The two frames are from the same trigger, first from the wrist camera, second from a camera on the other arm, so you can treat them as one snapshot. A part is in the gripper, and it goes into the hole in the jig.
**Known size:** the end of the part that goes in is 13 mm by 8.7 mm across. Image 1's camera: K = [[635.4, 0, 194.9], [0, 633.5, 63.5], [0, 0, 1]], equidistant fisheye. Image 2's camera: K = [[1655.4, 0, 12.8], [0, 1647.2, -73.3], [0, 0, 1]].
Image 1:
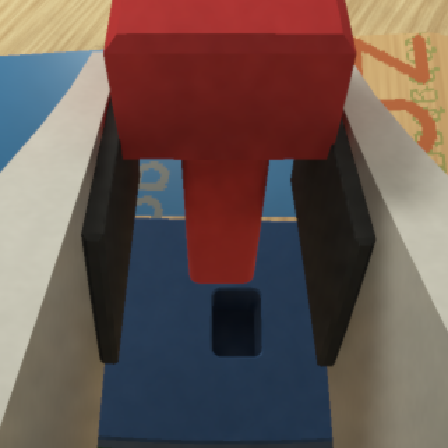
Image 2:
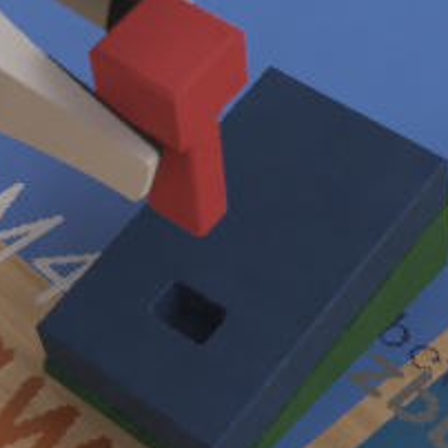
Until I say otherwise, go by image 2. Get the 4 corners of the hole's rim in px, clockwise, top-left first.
[175, 277], [229, 312], [200, 346], [147, 310]
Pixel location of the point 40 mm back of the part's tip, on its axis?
[170, 72]
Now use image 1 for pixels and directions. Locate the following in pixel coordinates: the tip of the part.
[221, 243]
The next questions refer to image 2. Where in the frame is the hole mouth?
[187, 311]
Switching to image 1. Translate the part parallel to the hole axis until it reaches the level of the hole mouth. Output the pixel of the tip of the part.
[211, 314]
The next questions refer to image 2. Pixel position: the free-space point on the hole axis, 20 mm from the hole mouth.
[174, 257]
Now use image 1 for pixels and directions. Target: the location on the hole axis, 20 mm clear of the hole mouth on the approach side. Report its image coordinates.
[247, 285]
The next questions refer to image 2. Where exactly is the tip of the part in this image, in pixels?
[187, 206]
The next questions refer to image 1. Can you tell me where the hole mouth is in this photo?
[237, 322]
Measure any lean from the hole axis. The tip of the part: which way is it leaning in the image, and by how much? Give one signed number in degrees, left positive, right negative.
-3°
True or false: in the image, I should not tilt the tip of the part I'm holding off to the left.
False
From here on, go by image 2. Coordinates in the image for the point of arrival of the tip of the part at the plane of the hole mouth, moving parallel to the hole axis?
[208, 297]
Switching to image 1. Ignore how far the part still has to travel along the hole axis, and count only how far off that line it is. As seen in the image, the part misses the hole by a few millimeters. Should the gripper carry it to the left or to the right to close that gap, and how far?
To the right, 4.9 mm
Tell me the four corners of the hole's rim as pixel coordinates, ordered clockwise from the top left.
[212, 289], [260, 289], [262, 356], [212, 356]
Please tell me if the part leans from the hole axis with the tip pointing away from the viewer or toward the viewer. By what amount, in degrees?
toward, 1°
